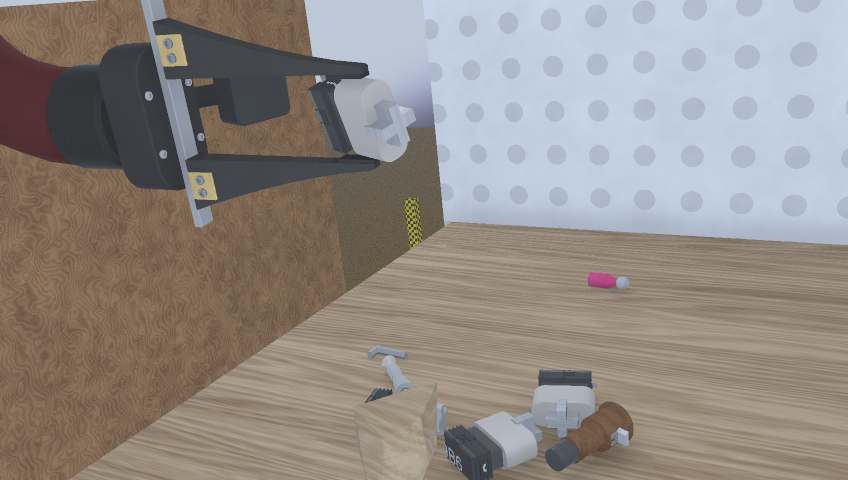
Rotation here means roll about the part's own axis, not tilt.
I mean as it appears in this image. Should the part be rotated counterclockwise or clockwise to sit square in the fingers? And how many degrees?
Clockwise, 15°
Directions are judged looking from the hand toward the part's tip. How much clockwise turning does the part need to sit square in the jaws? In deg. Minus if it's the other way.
-15
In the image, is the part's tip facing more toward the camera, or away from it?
Toward
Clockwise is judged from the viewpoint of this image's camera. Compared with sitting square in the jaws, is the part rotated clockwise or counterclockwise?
Counterclockwise
